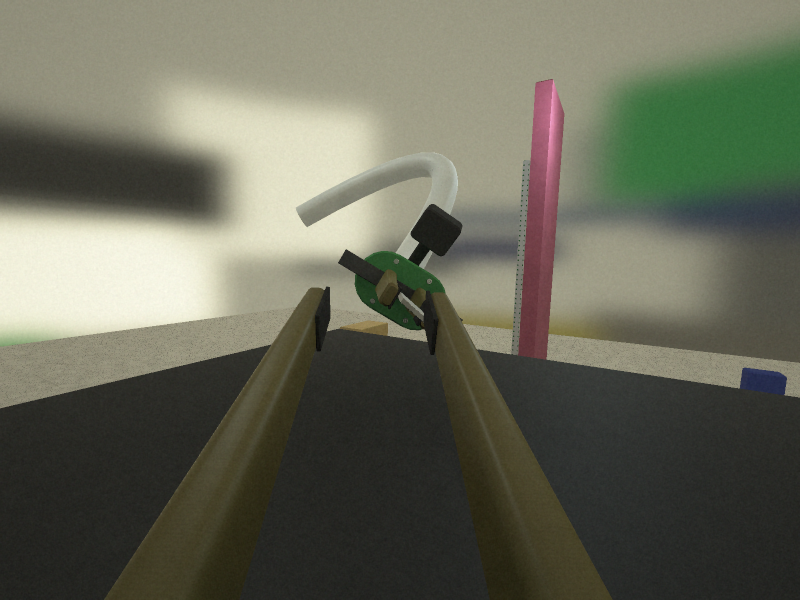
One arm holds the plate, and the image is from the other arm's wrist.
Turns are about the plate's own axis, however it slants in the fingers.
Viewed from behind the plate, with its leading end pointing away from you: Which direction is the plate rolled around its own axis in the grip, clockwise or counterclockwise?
counterclockwise
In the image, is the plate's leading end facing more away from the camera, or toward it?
toward
